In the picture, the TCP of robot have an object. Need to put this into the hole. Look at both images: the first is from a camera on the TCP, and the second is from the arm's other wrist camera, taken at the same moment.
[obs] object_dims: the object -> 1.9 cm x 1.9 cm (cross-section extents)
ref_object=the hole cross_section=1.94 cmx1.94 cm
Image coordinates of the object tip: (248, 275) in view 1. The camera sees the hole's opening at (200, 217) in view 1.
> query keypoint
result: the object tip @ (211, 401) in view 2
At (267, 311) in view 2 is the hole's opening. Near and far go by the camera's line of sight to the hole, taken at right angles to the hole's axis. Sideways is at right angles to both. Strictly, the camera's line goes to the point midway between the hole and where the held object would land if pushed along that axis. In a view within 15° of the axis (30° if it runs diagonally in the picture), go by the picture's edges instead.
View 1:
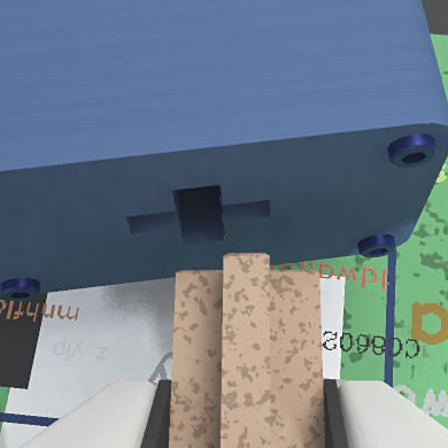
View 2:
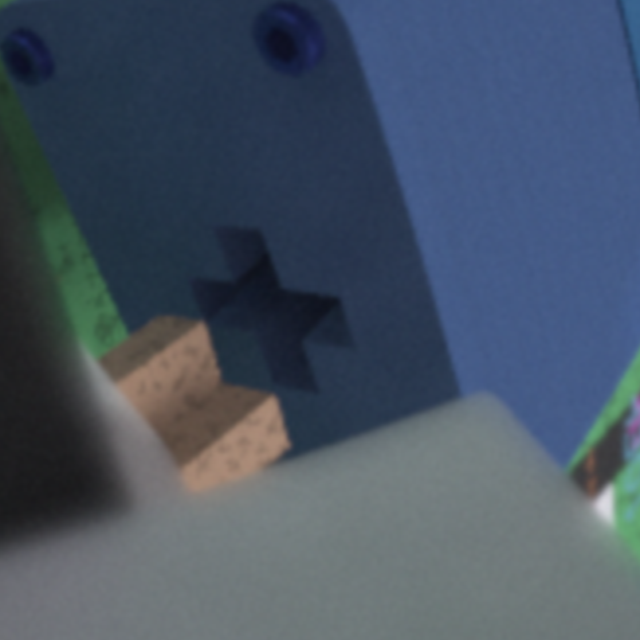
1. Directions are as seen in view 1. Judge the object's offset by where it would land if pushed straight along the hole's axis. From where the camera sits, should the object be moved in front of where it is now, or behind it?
in front
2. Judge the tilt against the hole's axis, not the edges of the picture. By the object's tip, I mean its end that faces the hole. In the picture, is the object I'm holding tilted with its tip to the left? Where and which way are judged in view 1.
No
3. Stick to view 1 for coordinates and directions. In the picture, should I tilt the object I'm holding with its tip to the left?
Yes
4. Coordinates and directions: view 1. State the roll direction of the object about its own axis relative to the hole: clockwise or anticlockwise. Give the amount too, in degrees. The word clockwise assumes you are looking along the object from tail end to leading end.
1 deg anticlockwise
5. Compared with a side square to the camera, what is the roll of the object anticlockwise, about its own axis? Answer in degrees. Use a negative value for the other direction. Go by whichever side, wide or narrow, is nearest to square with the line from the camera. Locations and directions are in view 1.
1
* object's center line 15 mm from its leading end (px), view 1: (247, 387)
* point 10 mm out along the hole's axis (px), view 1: (208, 287)
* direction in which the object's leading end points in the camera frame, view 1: [0.00, -0.91, 0.42]
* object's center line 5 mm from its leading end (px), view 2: (176, 428)
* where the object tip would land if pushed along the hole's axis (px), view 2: (259, 351)
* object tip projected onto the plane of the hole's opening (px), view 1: (240, 221)
